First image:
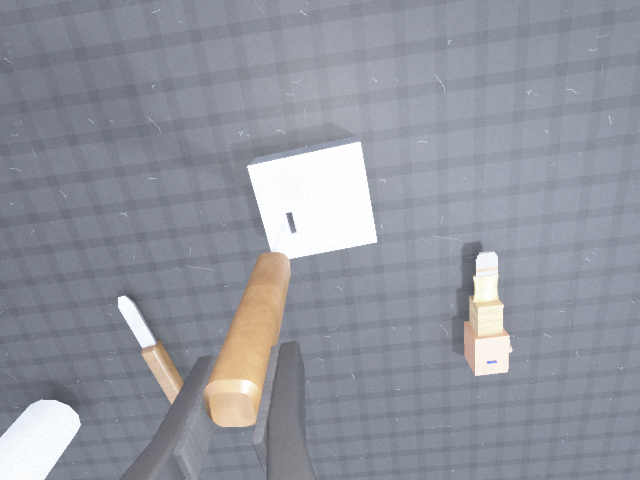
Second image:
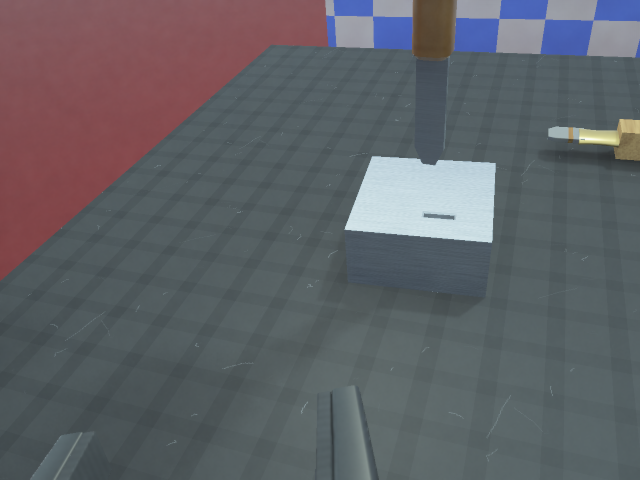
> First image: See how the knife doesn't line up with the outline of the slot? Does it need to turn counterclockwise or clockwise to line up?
counterclockwise

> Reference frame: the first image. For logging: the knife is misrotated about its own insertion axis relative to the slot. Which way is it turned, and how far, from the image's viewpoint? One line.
clockwise 10 degrees

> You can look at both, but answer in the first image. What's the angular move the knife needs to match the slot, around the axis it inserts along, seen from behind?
10 degrees counterclockwise

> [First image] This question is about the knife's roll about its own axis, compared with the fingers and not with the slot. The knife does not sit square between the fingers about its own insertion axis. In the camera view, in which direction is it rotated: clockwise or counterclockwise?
Clockwise

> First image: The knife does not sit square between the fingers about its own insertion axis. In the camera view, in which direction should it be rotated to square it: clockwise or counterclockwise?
Counterclockwise

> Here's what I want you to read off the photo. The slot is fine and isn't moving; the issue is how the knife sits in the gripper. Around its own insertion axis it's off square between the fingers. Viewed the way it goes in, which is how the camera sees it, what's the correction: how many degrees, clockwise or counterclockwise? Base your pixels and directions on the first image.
10 degrees counterclockwise

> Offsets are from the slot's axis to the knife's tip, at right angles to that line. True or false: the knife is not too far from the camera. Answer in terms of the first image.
True

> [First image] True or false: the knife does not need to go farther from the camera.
False

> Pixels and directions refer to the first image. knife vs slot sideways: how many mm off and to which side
3 mm, left

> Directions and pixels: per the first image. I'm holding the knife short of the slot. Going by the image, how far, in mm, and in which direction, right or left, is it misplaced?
3 mm, left

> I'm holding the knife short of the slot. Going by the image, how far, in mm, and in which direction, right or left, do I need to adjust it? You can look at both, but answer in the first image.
3 mm, right
